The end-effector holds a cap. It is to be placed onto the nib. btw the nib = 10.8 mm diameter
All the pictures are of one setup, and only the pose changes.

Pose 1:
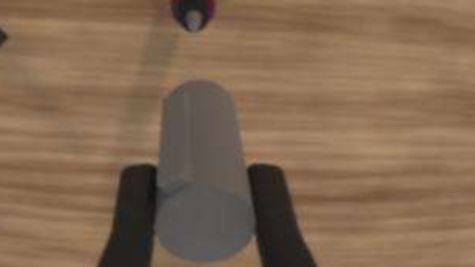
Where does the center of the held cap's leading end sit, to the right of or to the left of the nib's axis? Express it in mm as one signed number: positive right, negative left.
0.0
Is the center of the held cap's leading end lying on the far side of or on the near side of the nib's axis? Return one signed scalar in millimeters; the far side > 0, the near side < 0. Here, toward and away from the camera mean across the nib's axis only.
0.0

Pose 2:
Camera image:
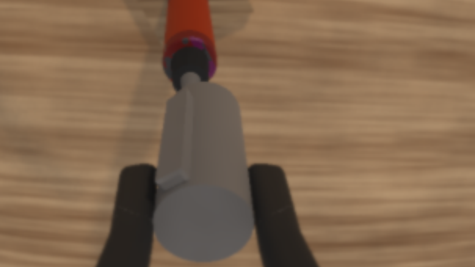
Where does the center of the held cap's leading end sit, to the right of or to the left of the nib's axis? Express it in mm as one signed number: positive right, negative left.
2.9
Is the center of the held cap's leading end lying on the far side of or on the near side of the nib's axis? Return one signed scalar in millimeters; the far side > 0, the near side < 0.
-3.5

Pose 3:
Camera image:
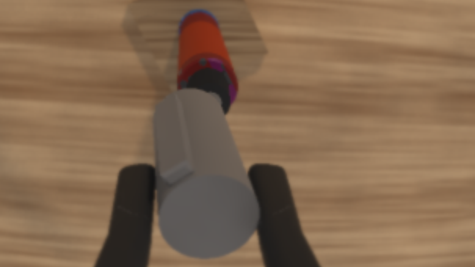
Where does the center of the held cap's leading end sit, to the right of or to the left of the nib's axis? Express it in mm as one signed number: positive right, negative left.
-5.2
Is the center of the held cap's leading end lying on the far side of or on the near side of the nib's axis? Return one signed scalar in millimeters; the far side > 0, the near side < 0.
0.9

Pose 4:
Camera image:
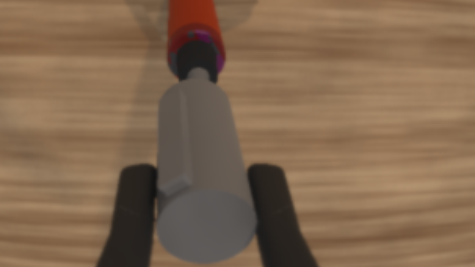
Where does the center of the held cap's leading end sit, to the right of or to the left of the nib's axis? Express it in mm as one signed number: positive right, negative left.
-1.5
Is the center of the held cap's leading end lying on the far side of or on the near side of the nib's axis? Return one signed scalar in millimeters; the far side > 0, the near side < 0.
0.1

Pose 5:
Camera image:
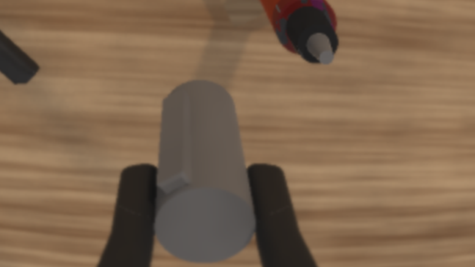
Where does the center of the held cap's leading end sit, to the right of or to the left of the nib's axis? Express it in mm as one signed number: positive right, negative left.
-29.7
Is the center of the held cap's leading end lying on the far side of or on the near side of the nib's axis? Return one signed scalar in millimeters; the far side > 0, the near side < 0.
3.0

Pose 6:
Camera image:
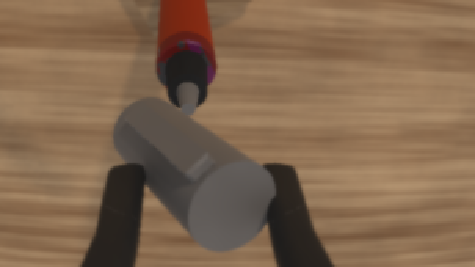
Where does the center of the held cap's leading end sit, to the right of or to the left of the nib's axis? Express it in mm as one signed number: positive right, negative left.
-8.9
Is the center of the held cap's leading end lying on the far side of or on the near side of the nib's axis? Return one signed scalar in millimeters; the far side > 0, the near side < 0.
2.6

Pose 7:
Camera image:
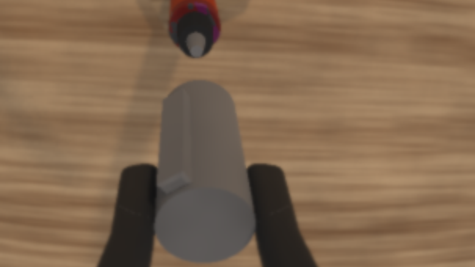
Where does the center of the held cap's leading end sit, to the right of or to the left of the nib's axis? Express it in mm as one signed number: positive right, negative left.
-0.4
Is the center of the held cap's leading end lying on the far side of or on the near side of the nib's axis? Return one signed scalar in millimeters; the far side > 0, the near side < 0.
3.8
